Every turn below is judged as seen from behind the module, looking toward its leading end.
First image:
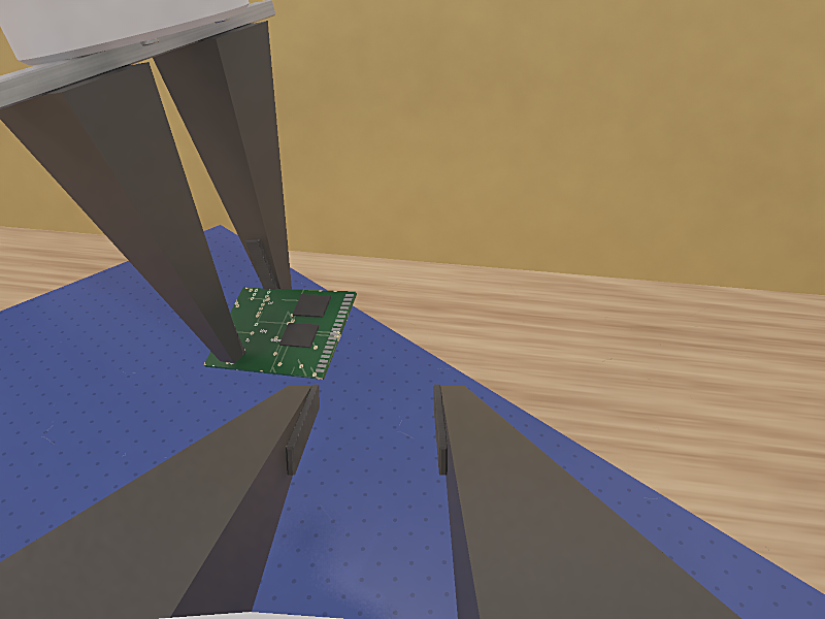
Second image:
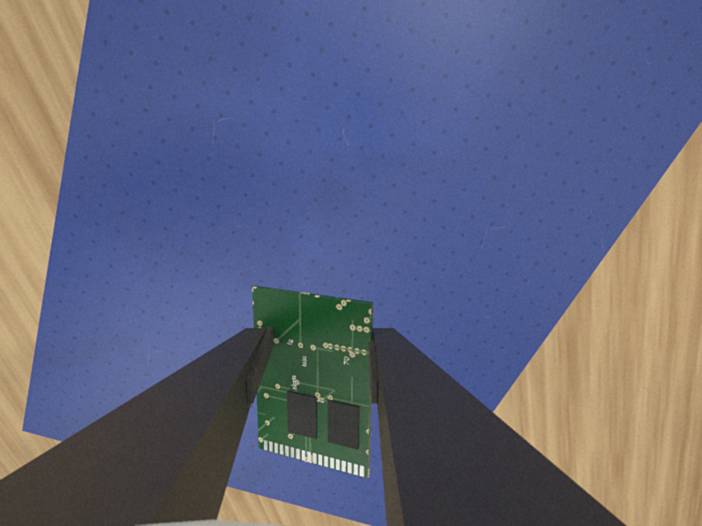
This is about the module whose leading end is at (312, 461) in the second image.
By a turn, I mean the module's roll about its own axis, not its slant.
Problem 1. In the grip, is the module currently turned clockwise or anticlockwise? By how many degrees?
clockwise, 22°

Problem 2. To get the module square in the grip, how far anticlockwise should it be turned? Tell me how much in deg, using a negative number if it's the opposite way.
22
